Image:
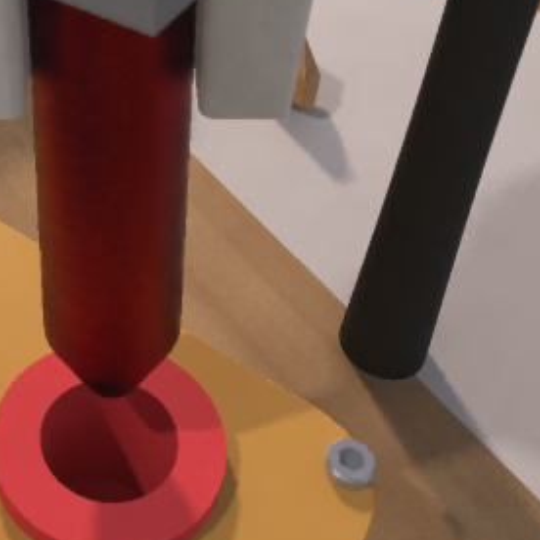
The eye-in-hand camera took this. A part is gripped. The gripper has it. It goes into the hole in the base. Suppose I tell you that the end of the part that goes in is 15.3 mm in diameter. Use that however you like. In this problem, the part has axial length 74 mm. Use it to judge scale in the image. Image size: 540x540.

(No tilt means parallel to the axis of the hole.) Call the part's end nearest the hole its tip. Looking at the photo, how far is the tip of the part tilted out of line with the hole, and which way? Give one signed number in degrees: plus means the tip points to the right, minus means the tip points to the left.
4.4°
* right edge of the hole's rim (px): (178, 447)
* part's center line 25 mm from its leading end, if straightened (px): (130, 219)
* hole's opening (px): (109, 438)
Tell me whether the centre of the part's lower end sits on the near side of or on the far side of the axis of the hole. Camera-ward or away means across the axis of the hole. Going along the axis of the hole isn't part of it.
far side
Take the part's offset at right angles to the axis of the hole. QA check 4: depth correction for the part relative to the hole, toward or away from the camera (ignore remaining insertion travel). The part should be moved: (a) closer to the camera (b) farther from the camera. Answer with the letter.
a
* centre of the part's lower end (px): (112, 373)
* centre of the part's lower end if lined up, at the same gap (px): (112, 412)
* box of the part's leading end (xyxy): [83, 350, 140, 398]
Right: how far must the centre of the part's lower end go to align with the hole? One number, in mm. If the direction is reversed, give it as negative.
0.6
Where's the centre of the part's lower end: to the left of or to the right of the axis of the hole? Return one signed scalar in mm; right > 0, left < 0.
-0.6
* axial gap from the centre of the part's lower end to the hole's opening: 4.6 mm
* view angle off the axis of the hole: 34.8°
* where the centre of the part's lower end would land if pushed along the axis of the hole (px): (109, 399)
